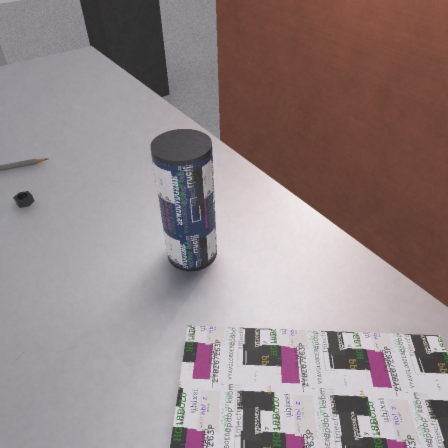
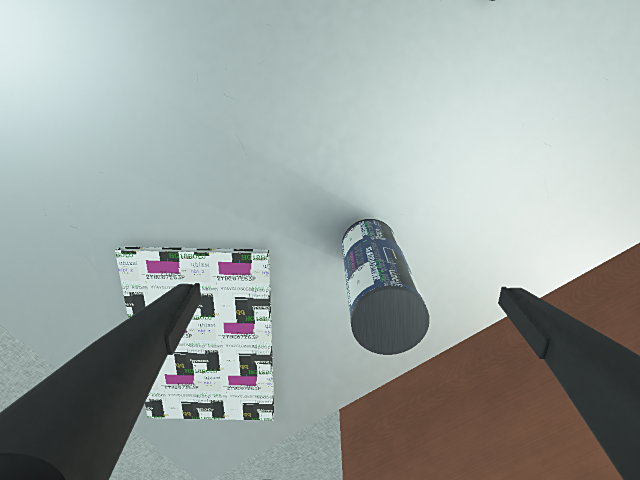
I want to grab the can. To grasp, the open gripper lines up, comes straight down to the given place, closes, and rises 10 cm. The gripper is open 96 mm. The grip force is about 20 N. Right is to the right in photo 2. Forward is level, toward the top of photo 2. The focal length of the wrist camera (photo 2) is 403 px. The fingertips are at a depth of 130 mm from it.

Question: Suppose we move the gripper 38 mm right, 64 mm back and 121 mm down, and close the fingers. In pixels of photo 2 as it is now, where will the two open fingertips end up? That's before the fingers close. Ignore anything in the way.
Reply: [320, 282] and [466, 284]

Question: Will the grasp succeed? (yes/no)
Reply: no

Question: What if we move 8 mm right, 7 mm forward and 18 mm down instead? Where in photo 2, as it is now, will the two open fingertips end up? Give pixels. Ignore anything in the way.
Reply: [234, 247] and [505, 250]

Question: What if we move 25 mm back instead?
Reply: [209, 353] and [486, 356]

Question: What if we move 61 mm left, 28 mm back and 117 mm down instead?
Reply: [160, 233] and [315, 235]

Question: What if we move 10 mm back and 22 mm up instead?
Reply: [183, 360] and [524, 364]

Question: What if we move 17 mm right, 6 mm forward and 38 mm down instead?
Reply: [267, 231] and [506, 233]

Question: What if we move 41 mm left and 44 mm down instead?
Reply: [132, 237] and [358, 240]

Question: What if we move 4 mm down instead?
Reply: [204, 284] and [494, 288]

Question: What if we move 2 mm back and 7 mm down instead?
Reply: [207, 286] and [489, 290]
